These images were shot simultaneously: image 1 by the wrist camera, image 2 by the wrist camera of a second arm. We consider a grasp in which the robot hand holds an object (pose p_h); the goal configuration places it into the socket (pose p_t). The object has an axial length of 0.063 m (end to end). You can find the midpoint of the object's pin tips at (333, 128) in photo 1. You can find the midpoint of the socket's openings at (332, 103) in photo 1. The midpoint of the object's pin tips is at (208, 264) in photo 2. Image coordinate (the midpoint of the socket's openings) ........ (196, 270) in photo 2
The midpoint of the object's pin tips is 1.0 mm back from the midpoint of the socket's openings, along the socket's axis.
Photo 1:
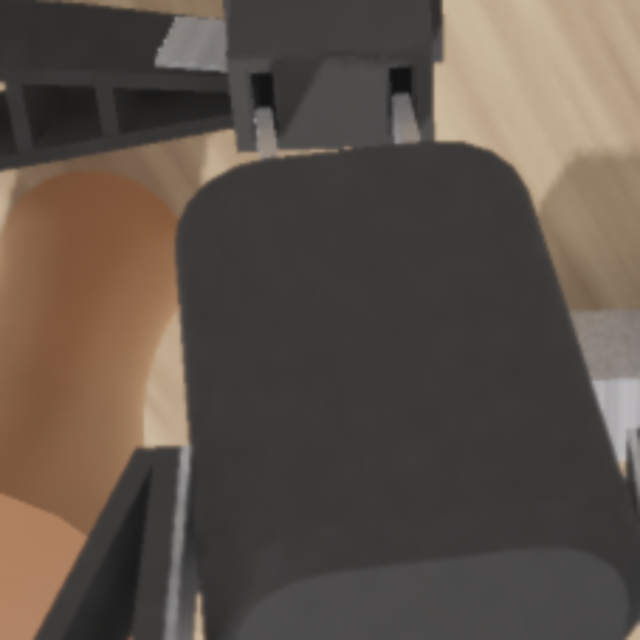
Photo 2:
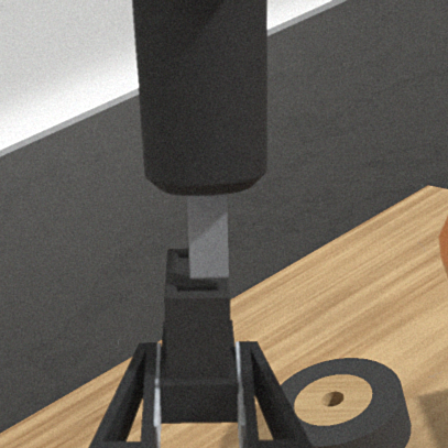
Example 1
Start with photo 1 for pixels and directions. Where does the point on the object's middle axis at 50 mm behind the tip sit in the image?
(408, 505)
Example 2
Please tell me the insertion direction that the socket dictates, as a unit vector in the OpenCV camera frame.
[-0.02, -0.68, 0.74]
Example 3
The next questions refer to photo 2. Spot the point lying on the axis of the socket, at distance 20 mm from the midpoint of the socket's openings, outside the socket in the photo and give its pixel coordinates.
(195, 158)
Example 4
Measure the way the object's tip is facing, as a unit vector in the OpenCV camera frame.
[0.05, 0.91, 0.42]
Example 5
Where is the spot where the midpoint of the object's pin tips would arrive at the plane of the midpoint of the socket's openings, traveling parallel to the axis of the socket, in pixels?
(209, 270)
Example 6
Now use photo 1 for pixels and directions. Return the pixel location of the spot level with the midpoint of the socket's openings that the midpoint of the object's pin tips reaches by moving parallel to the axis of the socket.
(333, 122)
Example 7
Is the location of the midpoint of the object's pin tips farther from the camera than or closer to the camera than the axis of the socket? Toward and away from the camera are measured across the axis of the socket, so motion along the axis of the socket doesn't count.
Farther
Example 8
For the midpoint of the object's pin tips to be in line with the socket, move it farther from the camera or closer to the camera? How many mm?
Closer, 2.1 mm
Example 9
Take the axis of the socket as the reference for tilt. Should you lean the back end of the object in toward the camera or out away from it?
away
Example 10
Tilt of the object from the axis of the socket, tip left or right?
Left
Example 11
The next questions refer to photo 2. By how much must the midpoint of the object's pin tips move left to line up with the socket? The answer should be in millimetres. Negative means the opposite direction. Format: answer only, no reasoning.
2.1
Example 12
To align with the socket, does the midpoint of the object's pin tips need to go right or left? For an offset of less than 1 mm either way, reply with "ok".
Left
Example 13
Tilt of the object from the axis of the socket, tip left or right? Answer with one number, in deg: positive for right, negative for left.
1.6
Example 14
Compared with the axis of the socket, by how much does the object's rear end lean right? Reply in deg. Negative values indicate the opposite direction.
-1.6
